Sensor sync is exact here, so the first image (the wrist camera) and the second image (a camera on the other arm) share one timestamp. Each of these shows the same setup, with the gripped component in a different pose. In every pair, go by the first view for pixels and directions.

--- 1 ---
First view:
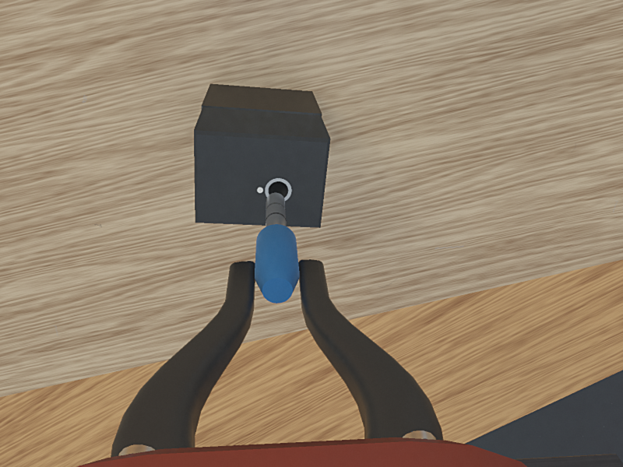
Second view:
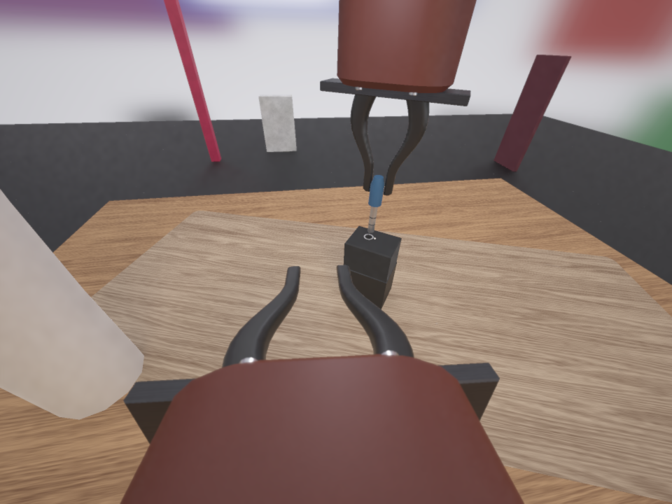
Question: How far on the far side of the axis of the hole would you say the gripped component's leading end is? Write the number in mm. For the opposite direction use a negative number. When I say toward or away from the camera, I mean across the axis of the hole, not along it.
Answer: 1.0
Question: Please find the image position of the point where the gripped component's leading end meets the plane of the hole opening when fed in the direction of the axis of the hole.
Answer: [274, 193]
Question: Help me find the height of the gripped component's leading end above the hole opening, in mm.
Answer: 5.7 mm

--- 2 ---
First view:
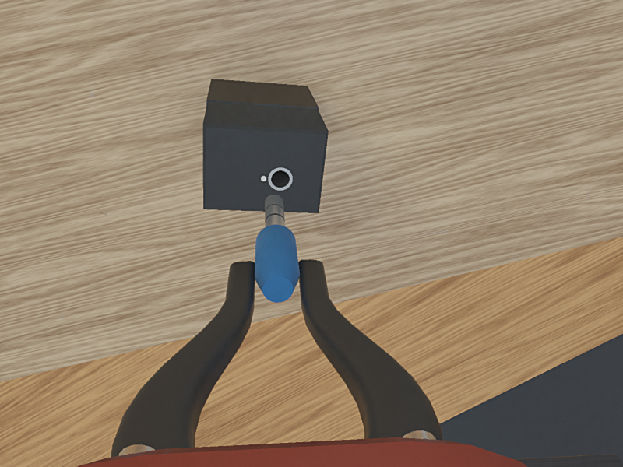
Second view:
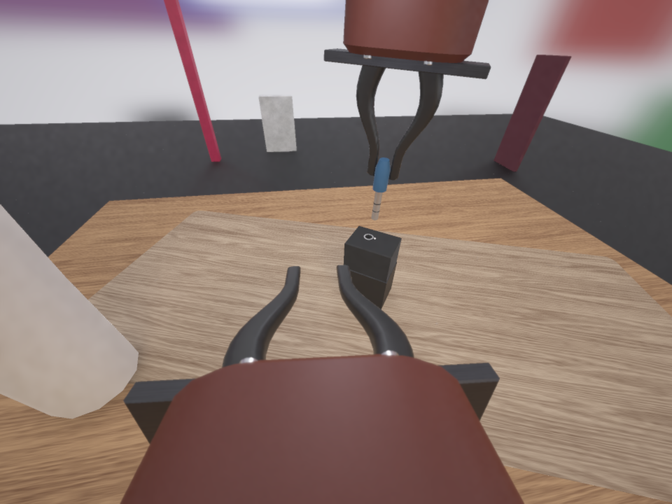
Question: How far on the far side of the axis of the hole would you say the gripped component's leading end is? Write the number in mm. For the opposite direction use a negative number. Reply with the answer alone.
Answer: -1.2
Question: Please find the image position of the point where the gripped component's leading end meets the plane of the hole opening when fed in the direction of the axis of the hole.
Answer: [270, 177]
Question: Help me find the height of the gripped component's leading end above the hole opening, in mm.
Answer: 21.6 mm

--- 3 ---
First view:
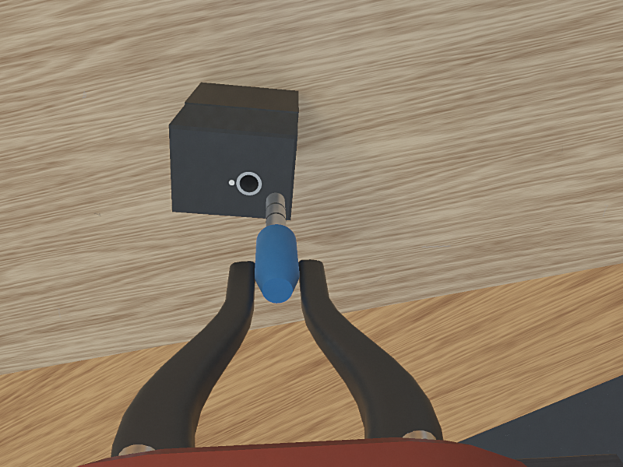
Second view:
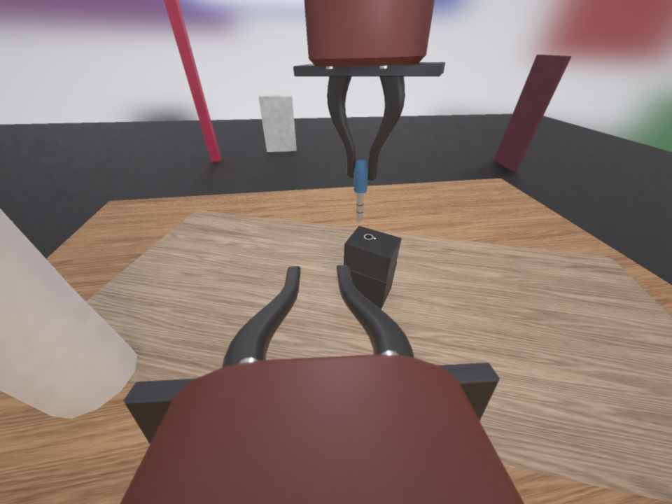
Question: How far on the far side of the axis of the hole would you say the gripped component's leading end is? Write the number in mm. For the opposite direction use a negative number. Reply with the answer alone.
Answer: -2.5
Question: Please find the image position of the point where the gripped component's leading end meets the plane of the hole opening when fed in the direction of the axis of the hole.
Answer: [277, 181]
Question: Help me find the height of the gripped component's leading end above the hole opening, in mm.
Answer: 16.7 mm

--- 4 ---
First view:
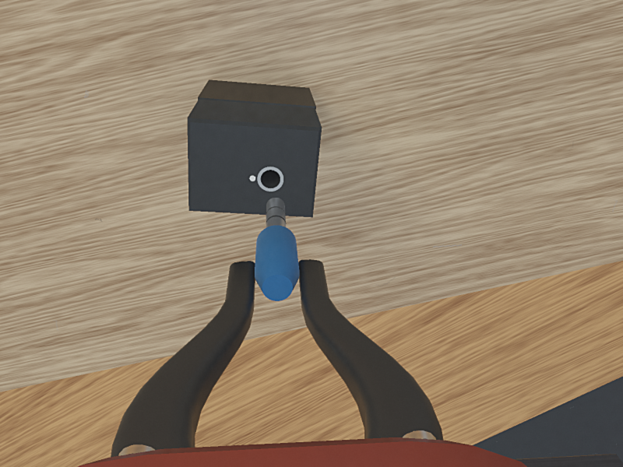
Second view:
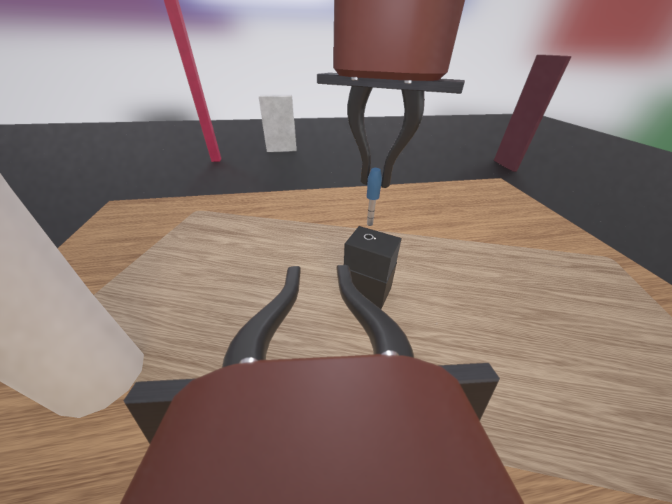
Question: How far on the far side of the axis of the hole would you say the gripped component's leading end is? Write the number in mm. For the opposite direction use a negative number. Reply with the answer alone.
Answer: 5.9
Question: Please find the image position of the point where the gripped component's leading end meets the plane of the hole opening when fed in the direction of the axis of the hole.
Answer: [275, 194]
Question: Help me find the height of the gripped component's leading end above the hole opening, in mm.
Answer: 9.8 mm

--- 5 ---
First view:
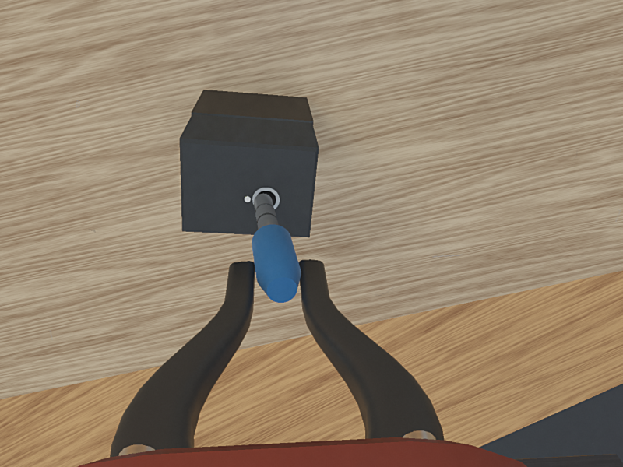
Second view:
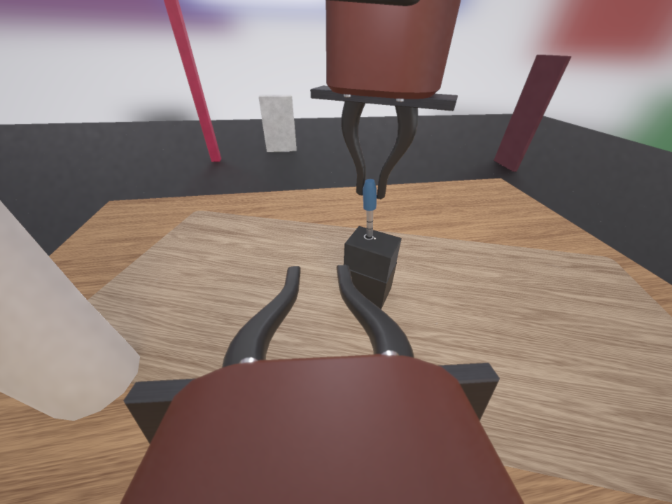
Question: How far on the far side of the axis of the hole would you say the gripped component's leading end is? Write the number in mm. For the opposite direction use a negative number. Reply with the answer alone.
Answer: -0.4
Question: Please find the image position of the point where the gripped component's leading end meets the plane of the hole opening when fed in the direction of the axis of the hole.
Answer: [262, 198]
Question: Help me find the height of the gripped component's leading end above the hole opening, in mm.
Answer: 2.0 mm
